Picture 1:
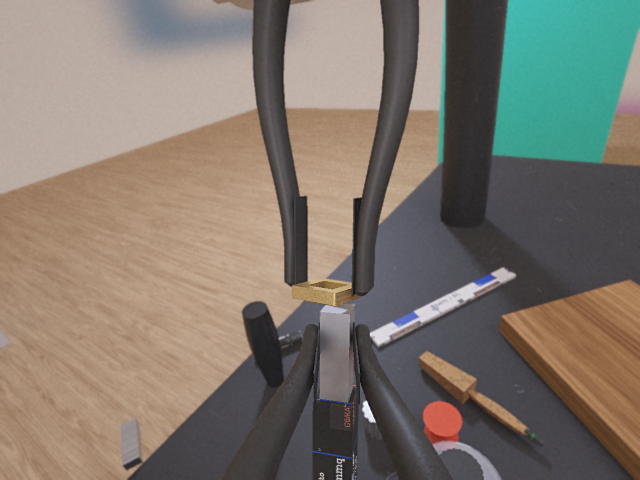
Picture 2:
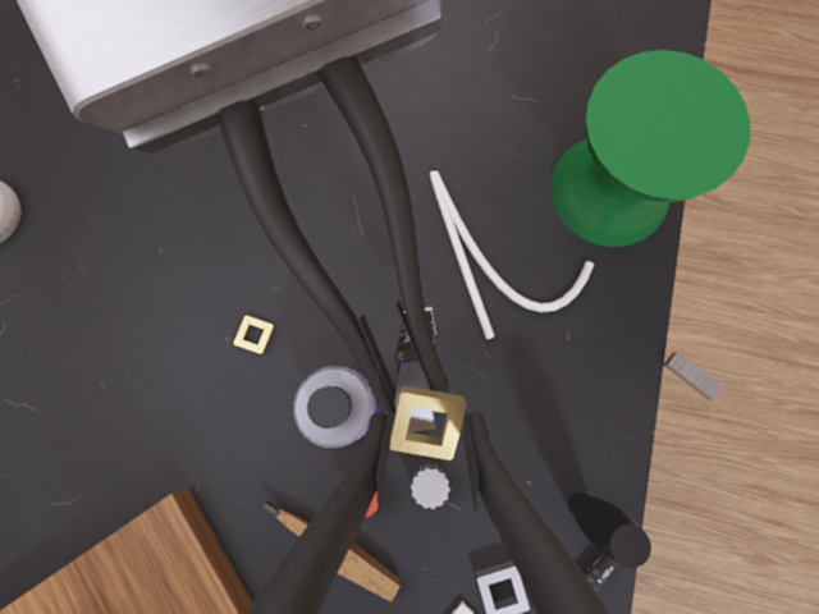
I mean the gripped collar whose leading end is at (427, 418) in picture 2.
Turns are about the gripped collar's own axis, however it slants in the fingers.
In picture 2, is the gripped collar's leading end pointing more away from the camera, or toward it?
Away
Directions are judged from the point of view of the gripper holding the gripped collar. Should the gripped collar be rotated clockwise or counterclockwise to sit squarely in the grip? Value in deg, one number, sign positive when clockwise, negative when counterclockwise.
-12
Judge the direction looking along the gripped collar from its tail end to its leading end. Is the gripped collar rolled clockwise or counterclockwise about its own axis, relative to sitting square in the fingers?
Clockwise
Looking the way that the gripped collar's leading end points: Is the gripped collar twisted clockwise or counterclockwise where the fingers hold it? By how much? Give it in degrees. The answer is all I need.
Clockwise, 12°
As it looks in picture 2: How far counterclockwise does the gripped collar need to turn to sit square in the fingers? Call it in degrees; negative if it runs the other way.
12
